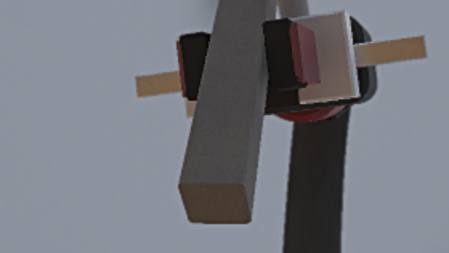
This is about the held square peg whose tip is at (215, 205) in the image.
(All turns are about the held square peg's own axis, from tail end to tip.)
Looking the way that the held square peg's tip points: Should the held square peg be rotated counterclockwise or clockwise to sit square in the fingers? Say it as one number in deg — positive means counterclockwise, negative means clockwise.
-8.7
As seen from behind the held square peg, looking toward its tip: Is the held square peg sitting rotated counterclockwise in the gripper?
yes
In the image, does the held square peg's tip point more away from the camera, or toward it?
toward
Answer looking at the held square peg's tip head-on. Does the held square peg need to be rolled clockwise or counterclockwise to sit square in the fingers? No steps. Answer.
counterclockwise
